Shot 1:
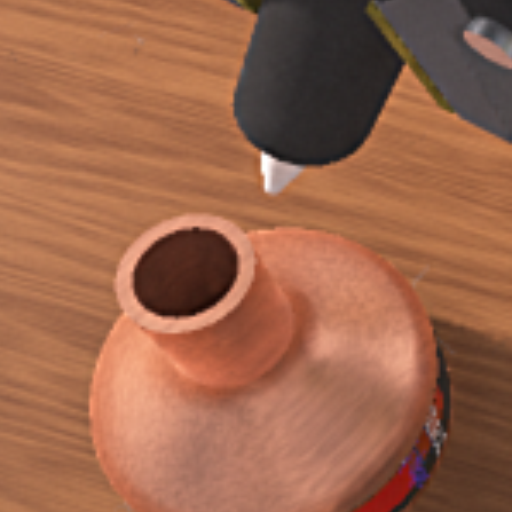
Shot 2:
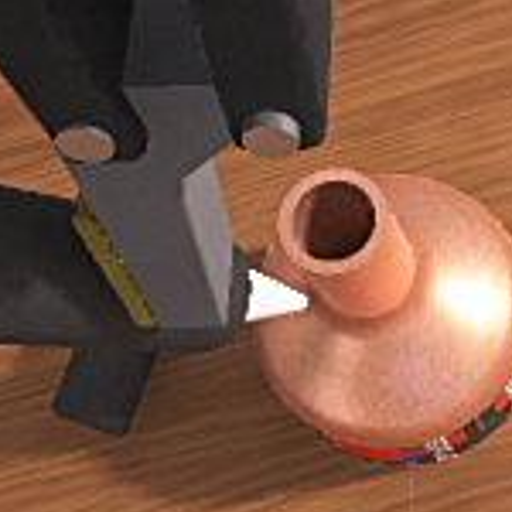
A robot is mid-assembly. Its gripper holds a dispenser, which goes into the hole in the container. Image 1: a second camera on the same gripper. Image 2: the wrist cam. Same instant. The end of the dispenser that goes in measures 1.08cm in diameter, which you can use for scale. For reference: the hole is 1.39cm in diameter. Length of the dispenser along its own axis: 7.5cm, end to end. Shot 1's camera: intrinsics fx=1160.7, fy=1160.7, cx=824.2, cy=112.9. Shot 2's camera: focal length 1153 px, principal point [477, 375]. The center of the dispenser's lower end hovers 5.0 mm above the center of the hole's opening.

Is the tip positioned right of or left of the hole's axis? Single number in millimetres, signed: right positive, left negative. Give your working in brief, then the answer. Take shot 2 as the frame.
Tip at [300, 302], hole at [333, 220]
Gap along the axis ≈ 5.0 mm
Pushed straight in, it lands at [309, 312]
Its miss has a component of 21.0 px left
Scale that way ≈ 6.17 px/mm
Offset = 21.0 / 6.17 = 3.4 mm
Final answer: -3.4
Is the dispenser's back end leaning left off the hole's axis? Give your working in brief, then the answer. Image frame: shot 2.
Tip at [300, 302]
50 mm back along its center line: [57, 272]
If it were straight, that would be at [183, 169]
The difference has a component of 132.6 px left
At about 8.53 px/mm, that's 132.6 / 8.53 = 15.5 mm
Its back end leans asin(15.5 / 50) = 18° that way, so its tip points right
Final answer: yes
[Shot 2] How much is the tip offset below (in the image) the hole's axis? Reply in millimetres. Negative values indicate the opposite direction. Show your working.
Tip at [300, 302], hole at [333, 220]
Gap along the axis ≈ 5.0 mm
Pushed straight in, it lands at [309, 312]
Its miss has a component of 90.5 px down in the image
Scale that way ≈ 5.98 px/mm
Offset = 90.5 / 5.98 = 15.1 mm
Final answer: 15.1
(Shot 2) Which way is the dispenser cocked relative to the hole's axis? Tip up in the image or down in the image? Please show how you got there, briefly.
Tip at [300, 302]
50 mm back along its center line: [57, 272]
If it were straight, that would be at [183, 169]
The difference has a component of 85.9 px down in the image
At about 8.37 px/mm, that's 85.9 / 8.37 = 10.3 mm
Its back end leans asin(10.3 / 50) = 12° that way, so its tip points up in the image
Final answer: up
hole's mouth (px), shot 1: [186, 272]
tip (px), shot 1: [273, 187]
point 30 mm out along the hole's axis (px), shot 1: [109, 174]
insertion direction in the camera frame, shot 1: [-0.16, 0.51, 0.85]
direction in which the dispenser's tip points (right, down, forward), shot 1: [-0.51, 0.47, 0.72]
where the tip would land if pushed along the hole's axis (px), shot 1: [281, 202]
